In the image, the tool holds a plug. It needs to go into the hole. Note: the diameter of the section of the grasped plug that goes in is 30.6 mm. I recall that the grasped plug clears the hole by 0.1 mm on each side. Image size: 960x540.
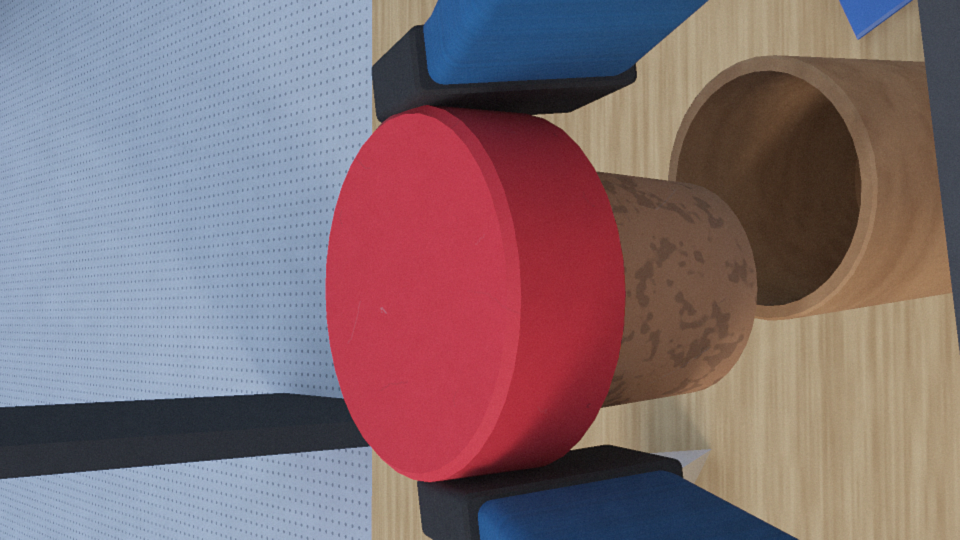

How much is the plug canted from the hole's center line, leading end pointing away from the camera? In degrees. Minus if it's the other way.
-2

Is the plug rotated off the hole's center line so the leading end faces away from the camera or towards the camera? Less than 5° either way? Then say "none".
none

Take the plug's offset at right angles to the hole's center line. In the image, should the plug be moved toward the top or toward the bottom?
Top

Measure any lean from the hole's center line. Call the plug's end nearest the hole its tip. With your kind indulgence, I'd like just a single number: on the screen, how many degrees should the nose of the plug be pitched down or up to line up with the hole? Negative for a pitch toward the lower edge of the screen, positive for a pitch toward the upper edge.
+4°

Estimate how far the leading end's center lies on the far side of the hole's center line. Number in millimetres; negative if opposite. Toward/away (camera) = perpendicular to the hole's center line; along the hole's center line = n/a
+9.3

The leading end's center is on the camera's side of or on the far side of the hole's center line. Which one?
far side

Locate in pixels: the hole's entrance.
(761,189)

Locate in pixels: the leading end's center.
(678,287)

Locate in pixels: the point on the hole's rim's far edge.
(676,200)

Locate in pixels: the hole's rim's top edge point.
(750,72)

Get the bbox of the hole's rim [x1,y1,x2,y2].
[676, 70, 861, 305]

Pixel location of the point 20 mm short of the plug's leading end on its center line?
(560,290)

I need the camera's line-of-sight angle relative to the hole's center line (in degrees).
40

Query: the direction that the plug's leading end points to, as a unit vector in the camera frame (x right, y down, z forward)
[0.83, -0.01, 0.55]

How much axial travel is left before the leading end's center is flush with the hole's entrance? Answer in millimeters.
7.5 mm

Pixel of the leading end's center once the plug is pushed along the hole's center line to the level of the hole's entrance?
(716,283)

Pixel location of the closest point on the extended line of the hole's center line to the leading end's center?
(722,191)
